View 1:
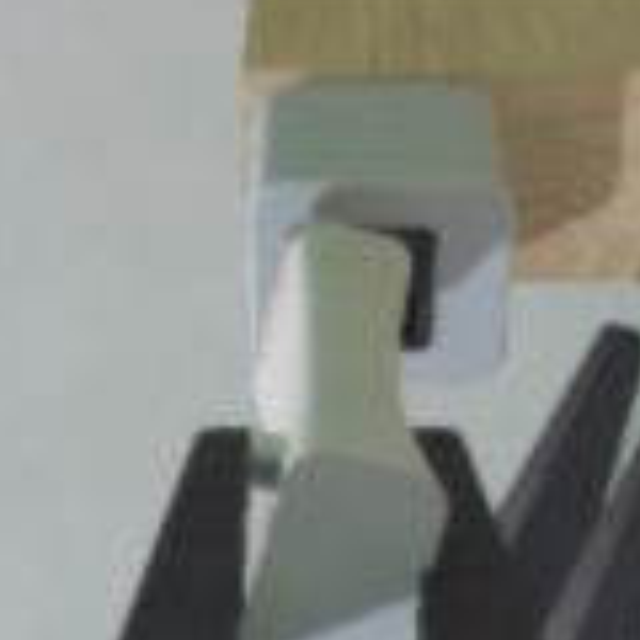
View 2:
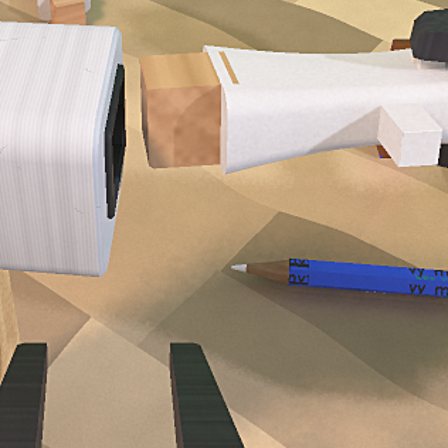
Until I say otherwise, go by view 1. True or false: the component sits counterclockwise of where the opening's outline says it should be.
False.
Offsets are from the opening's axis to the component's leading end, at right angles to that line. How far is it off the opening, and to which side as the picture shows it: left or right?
4.2 mm to the left
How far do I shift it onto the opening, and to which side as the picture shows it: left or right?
4.2 mm to the right
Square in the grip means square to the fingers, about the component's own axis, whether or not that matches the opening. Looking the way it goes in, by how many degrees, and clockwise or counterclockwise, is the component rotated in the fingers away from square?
It's rotated 15° clockwise away from square.
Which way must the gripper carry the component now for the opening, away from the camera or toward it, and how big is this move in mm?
Away from the camera, 3.7 mm.
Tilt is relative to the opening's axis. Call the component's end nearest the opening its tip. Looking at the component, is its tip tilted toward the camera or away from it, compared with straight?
away
